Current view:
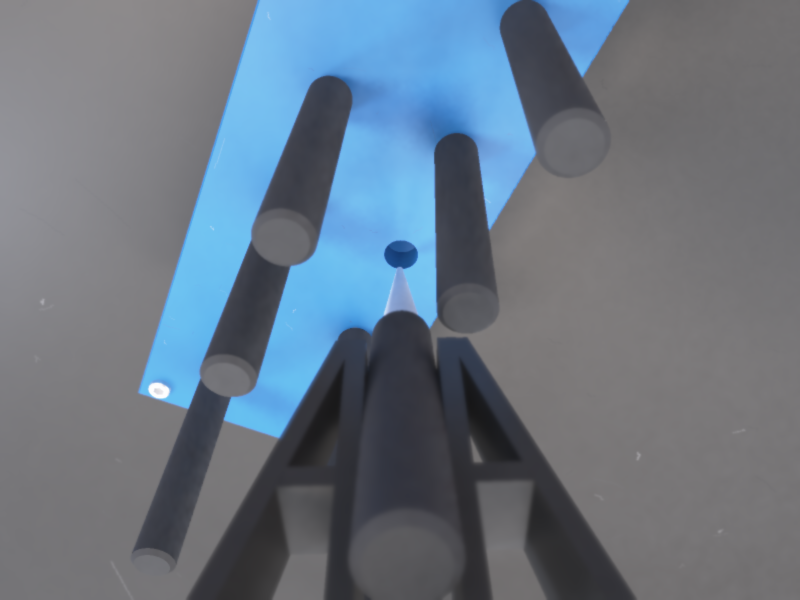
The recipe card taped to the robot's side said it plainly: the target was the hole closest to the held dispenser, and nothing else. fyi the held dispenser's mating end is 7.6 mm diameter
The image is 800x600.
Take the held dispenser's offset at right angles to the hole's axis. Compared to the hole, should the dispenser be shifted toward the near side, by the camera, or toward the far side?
Toward the far side, 2.7 mm.

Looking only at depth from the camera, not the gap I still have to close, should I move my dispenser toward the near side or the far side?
Toward the far side.

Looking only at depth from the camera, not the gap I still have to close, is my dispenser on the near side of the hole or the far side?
It's on the near side.

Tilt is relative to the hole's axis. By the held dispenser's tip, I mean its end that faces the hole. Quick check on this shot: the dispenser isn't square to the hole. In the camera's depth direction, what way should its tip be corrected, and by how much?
Toward the camera, 20°

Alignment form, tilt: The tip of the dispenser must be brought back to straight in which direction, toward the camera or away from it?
The tip must be brought back 20° toward the camera.
